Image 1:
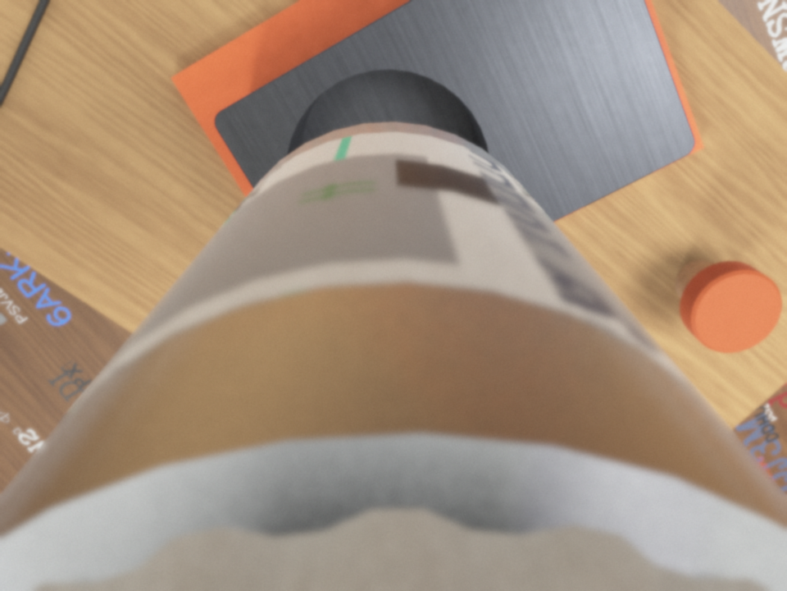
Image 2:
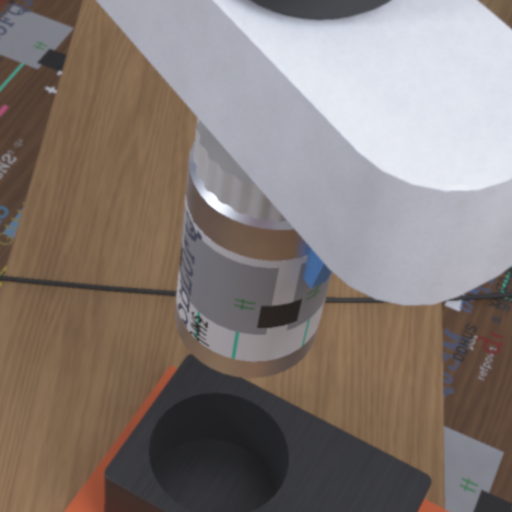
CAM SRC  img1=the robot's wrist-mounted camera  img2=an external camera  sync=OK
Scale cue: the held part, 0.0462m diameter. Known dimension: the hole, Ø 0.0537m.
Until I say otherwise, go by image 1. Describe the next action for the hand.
It's lined up and straight, so slide it straight in.
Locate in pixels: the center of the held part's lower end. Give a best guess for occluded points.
(389, 283)
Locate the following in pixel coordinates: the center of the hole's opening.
(388, 177)
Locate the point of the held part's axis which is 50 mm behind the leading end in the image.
(391, 519)
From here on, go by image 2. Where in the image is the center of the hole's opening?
(218, 452)
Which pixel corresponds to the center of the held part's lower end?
(245, 321)
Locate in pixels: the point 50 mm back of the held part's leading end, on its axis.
(262, 221)
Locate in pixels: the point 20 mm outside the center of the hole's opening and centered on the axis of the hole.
(223, 425)
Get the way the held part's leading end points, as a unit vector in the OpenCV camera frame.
[-0.04, 0.62, 0.78]
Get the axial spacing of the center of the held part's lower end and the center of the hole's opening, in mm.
84.4 mm
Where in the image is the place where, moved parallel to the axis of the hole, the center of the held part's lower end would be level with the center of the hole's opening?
(223, 450)
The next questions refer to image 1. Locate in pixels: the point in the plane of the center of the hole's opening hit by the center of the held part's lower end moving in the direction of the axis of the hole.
(387, 169)
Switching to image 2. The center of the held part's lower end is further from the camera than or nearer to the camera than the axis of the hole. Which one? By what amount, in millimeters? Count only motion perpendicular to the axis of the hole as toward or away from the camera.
further, 1.4 mm
